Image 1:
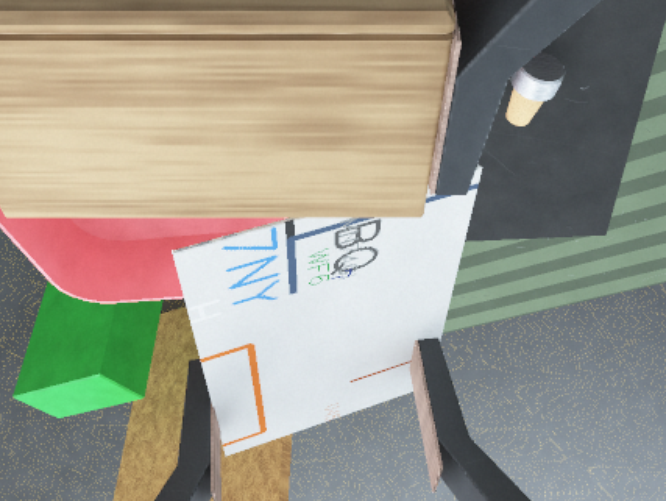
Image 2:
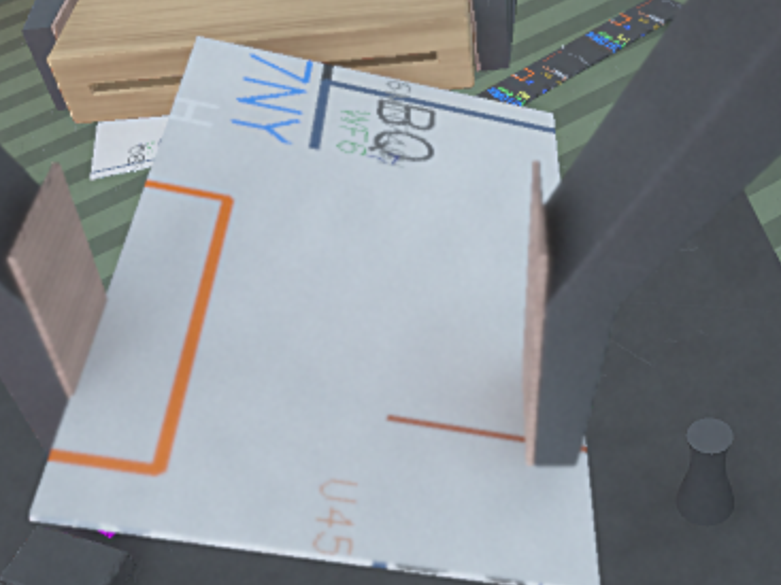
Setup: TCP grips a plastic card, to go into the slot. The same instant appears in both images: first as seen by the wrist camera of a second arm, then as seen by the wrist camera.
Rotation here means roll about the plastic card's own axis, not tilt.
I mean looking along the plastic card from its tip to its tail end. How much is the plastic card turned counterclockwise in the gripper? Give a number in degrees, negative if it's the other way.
13.9
